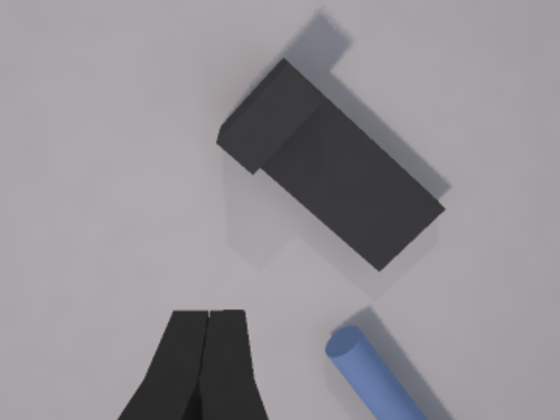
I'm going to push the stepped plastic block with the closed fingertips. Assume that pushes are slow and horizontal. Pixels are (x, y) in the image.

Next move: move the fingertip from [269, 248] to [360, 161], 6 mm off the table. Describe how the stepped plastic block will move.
It slides, and turns counterclockwise by about 45° (seen from above).
